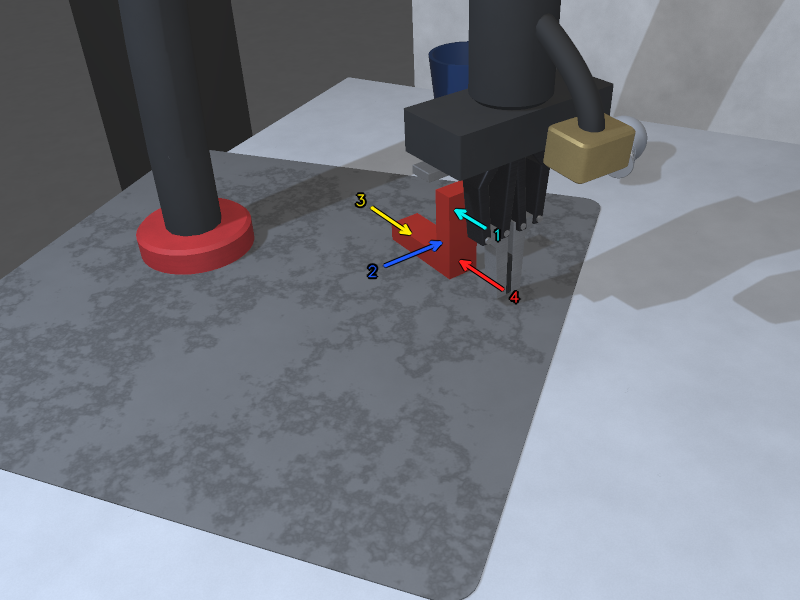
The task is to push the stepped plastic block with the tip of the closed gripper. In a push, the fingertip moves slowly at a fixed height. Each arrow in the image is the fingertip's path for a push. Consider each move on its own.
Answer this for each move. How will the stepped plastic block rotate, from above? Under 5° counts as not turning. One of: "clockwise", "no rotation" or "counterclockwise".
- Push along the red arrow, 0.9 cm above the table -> no rotation
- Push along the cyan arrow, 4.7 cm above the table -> no rotation
